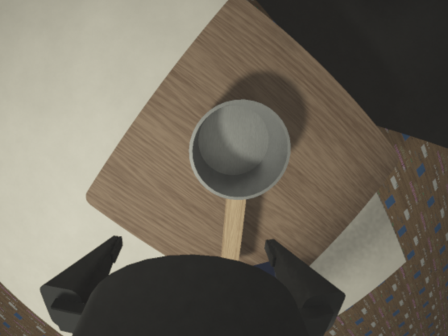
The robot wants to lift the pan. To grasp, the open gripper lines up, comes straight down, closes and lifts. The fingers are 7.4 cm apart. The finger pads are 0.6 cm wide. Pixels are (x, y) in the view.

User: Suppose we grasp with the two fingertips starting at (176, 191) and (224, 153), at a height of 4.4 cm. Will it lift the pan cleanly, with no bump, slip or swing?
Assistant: Yes
